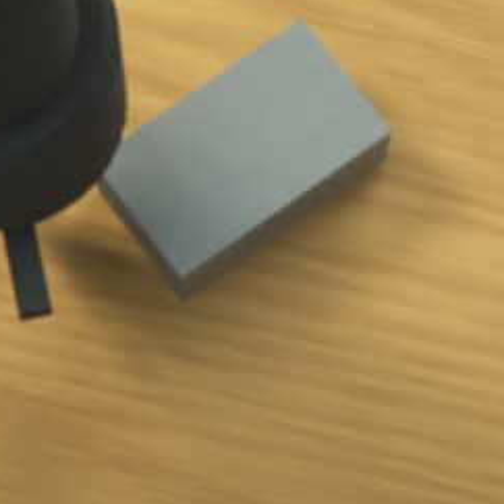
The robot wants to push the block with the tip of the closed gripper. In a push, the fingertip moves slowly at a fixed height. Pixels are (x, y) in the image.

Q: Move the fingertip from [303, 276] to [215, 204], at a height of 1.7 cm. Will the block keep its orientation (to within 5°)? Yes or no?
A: No
